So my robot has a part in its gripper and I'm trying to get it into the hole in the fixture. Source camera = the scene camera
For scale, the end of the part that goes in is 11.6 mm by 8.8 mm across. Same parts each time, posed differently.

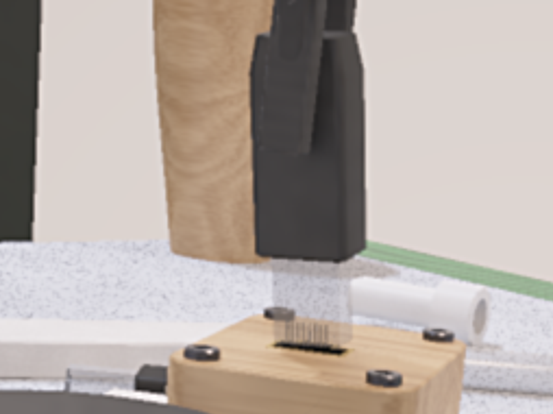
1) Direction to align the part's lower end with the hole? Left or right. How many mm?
left, 0.4 mm

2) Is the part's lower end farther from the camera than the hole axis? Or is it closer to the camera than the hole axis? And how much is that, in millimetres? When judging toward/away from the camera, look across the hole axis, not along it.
farther, 1.6 mm

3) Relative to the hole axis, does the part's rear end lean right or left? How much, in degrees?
left, 6°

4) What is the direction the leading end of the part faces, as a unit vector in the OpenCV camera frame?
[-0.02, 0.94, 0.35]

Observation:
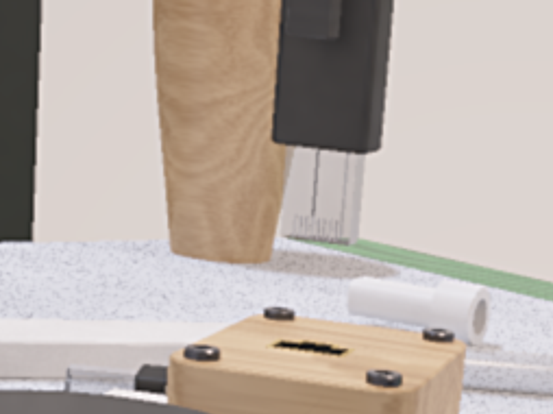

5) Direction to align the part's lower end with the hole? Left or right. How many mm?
0.0 mm

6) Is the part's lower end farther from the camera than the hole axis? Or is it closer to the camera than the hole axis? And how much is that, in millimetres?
0.0 mm

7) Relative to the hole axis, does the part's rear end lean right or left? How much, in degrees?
0°

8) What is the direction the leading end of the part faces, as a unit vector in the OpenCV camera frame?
[-0.11, 0.96, 0.26]

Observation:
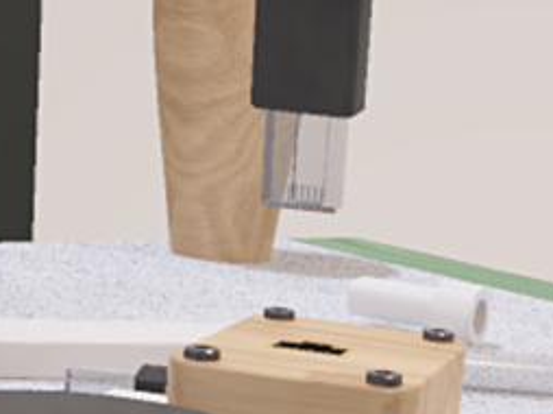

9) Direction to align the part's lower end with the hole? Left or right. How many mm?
right, 3.1 mm

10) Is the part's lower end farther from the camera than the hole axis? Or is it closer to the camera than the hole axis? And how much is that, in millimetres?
closer, 13.3 mm

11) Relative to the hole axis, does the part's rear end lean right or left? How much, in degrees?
left, 1°

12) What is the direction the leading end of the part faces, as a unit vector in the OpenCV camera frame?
[-0.10, 0.94, 0.32]

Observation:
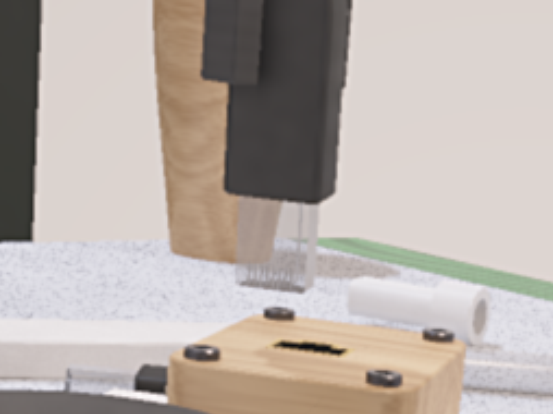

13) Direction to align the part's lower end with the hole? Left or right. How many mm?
right, 6.6 mm

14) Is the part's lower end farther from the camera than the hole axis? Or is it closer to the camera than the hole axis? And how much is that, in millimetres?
closer, 3.4 mm

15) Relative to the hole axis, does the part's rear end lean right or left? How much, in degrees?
left, 1°

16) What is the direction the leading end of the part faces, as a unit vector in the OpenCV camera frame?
[-0.10, 0.94, 0.32]

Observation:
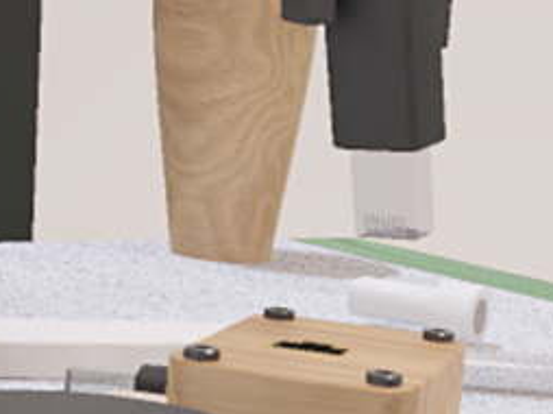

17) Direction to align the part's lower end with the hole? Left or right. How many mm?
left, 12.5 mm

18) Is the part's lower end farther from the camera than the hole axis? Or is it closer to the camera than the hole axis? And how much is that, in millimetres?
farther, 5.2 mm

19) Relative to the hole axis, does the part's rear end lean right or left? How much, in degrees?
left, 9°

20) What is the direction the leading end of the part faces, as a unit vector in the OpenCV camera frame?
[0.03, 0.93, 0.36]
